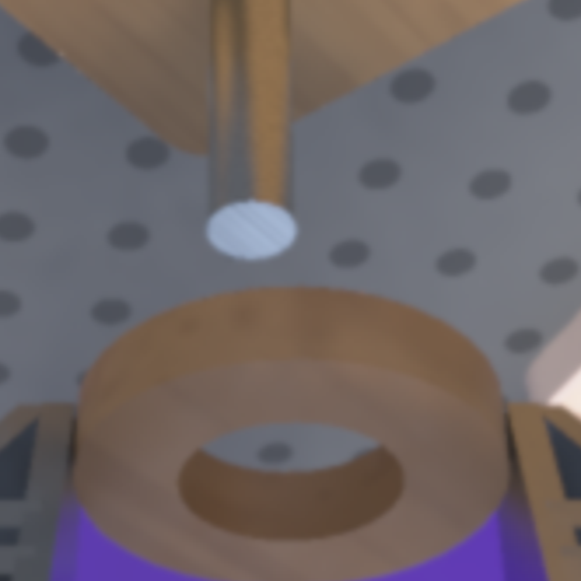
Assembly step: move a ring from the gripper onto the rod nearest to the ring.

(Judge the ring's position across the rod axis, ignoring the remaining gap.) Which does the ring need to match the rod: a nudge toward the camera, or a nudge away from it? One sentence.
It needs a nudge away from the camera.
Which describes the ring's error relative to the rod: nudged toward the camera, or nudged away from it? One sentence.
It's nudged toward the camera.
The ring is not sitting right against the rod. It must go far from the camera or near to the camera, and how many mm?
Far from the camera, by 6.5 mm.
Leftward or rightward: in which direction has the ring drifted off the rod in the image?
Rightward
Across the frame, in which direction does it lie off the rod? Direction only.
right
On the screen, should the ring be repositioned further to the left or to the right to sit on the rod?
It should be repositioned further to the left.
